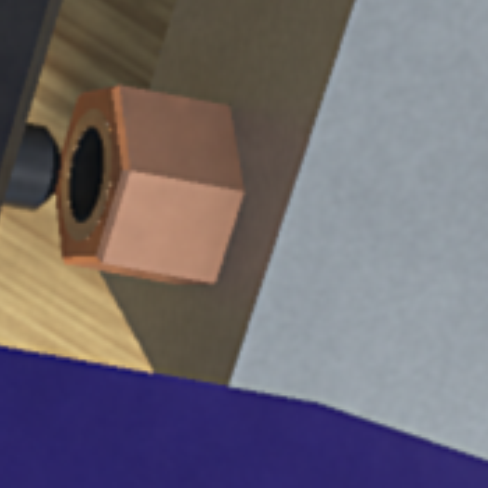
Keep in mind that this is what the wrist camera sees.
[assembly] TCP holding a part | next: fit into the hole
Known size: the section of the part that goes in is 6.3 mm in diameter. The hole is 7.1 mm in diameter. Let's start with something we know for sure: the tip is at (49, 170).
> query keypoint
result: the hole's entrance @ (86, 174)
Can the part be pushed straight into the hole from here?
Yes. It's lined up and straight, so guide it straight in.
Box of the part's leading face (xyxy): [39, 140, 61, 201]
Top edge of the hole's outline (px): (93, 126)
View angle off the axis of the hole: 70°
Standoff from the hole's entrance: 2.7 mm
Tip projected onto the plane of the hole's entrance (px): (85, 177)
